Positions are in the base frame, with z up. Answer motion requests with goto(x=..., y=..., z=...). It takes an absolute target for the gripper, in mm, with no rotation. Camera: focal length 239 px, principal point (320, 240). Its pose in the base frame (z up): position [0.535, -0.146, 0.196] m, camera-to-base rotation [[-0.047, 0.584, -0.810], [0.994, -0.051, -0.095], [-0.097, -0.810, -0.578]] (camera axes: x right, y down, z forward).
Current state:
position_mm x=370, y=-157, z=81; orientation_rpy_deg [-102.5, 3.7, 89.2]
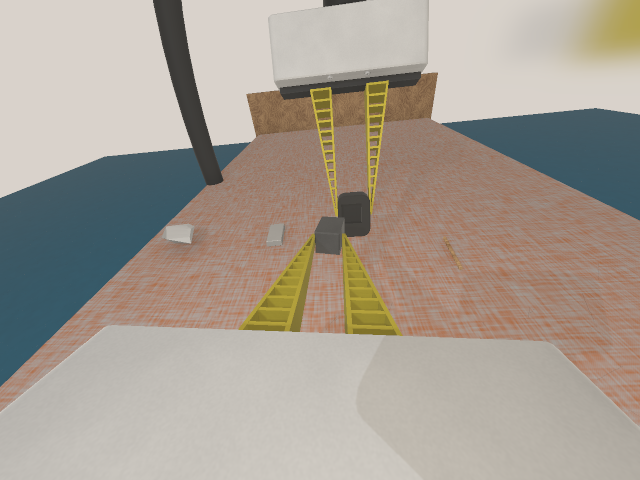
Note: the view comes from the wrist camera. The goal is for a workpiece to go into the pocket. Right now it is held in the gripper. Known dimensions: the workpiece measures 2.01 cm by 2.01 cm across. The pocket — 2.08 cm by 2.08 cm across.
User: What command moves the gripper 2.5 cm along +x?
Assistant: goto(x=395, y=-157, z=81)

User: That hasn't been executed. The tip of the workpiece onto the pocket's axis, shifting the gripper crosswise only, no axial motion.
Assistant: goto(x=370, y=-139, z=81)
